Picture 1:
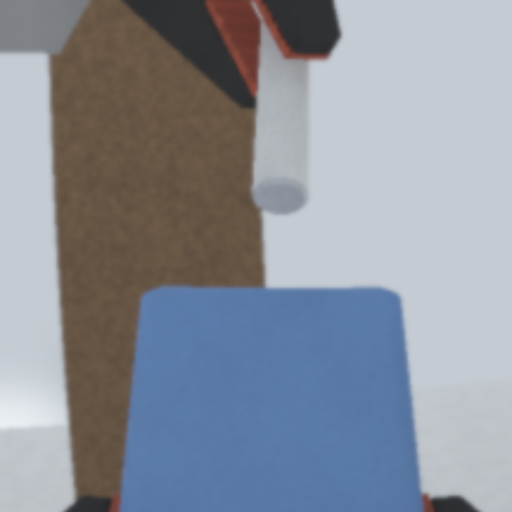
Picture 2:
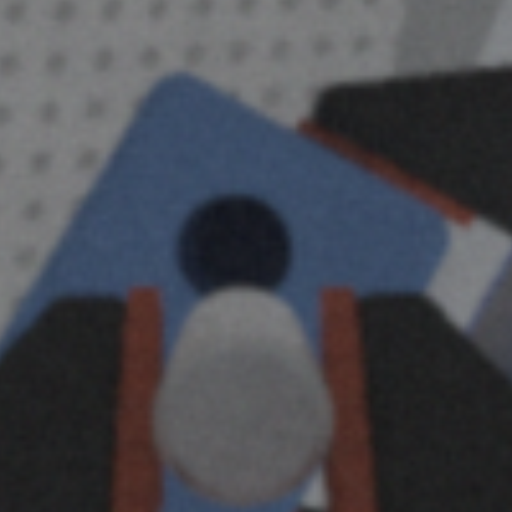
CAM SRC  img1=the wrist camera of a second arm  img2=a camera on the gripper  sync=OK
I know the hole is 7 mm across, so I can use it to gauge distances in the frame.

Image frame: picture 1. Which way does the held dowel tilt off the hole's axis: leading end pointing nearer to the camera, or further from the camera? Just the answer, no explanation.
Further
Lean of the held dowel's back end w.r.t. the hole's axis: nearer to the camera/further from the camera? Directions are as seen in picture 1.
Nearer
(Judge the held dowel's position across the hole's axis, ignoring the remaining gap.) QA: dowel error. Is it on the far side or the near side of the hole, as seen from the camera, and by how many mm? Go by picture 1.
Near side, 3.7 mm
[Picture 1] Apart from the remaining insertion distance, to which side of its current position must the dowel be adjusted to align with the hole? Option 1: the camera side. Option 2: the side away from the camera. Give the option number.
2
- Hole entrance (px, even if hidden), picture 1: [314, 347]
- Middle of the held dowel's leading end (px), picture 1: [280, 199]
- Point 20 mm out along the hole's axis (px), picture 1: [309, 209]
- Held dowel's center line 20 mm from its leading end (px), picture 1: [283, 82]
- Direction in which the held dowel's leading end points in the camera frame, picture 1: [-0.02, 0.68, -0.73]
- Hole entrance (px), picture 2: [234, 250]
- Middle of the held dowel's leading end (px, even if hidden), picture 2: [242, 349]
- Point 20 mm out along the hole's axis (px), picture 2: [213, 262]
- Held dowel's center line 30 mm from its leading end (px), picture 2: [242, 409]
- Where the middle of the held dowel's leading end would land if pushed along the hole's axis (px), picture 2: [257, 326]
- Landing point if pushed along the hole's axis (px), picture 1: [282, 327]
